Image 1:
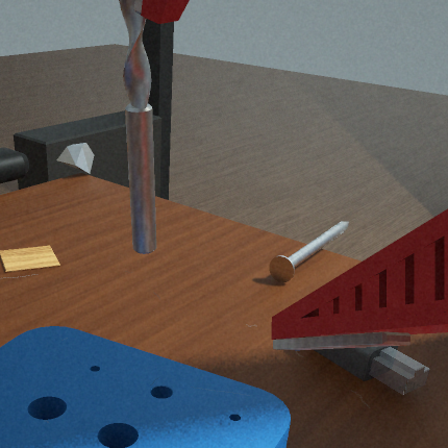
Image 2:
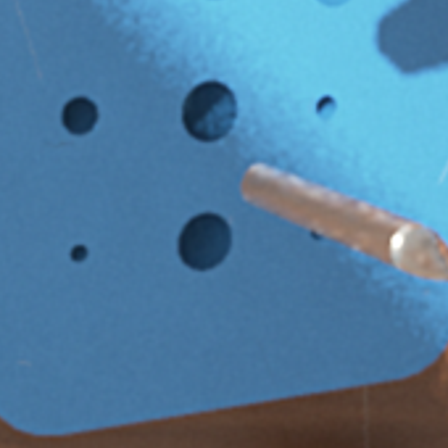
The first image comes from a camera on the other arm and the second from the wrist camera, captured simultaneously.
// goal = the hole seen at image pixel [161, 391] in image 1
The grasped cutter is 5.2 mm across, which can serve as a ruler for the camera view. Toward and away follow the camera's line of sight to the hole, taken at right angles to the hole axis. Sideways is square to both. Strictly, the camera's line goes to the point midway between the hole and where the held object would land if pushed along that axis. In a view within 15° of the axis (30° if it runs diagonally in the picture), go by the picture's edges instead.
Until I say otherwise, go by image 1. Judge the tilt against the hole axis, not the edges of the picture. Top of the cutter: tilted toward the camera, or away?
Toward

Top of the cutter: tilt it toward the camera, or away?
Away

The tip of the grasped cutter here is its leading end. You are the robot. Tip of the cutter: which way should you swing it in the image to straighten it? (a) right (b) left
b

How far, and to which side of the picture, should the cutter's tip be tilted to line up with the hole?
3° to the left

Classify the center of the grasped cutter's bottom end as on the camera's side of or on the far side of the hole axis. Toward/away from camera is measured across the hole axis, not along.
camera's side

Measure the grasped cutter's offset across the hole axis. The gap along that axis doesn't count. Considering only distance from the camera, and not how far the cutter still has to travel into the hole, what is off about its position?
It is too close to the camera
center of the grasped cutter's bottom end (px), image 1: (144, 249)
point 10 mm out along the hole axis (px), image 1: (162, 359)
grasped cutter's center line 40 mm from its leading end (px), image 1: (135, 46)
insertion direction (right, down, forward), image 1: [-0.03, 0.83, 0.56]
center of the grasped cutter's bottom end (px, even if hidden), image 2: (256, 183)
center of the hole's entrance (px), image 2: (80, 116)
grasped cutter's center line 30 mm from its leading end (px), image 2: (414, 248)
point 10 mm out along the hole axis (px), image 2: (105, 128)
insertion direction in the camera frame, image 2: [-0.49, -0.26, 0.83]
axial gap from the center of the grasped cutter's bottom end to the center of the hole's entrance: 41.8 mm
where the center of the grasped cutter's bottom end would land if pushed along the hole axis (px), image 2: (127, 122)
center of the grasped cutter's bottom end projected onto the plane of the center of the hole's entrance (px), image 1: (143, 404)
